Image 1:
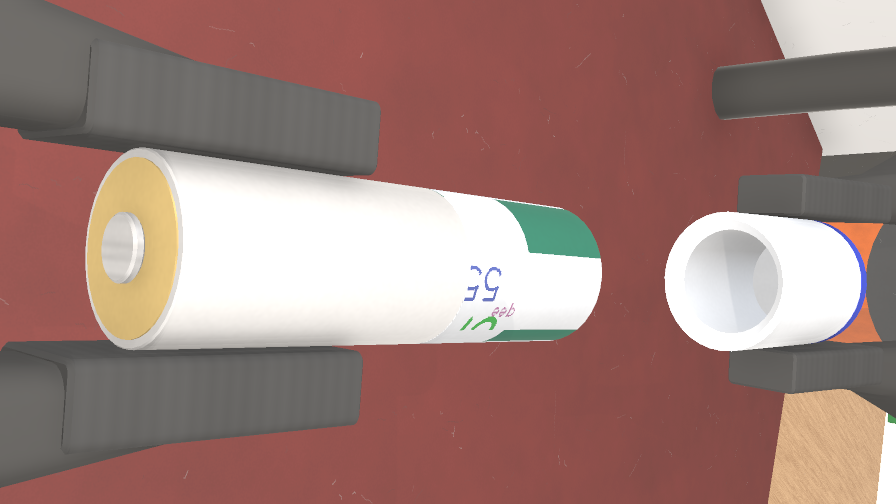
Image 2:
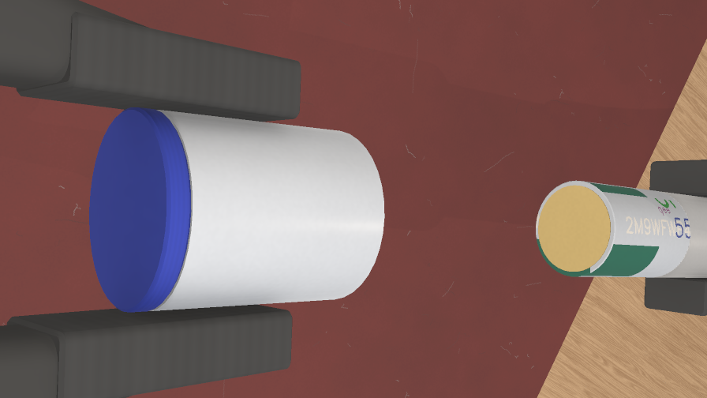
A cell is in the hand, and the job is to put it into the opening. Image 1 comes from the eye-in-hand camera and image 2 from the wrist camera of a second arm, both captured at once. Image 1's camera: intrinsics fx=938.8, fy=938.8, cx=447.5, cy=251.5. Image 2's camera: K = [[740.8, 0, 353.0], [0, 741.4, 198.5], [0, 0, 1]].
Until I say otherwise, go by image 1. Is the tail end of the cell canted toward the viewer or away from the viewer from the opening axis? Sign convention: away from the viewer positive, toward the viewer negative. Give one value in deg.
-3
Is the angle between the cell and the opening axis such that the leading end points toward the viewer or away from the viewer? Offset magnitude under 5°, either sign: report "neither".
neither
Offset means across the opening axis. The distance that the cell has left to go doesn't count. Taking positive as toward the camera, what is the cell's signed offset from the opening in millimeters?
+5.4 mm
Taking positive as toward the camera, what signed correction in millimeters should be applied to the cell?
-5.4 mm
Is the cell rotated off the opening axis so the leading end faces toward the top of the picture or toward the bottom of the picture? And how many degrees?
2° down
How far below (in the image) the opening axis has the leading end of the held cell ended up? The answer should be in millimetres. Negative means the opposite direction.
-1.2
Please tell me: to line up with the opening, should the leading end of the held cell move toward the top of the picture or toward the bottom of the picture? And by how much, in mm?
1.2 mm down
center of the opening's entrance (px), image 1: (724, 281)
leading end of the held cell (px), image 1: (547, 273)
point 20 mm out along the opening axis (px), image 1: (669, 281)
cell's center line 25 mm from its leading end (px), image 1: (435, 266)
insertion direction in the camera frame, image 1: [0.72, 0.02, 0.69]
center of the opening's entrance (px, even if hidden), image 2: (329, 214)
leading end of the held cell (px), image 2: (572, 228)
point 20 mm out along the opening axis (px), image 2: (414, 216)
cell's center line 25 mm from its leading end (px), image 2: (638, 233)
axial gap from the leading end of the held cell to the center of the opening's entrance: 62.5 mm
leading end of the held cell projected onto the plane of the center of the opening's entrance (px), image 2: (348, 224)
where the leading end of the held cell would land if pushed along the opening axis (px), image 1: (748, 275)
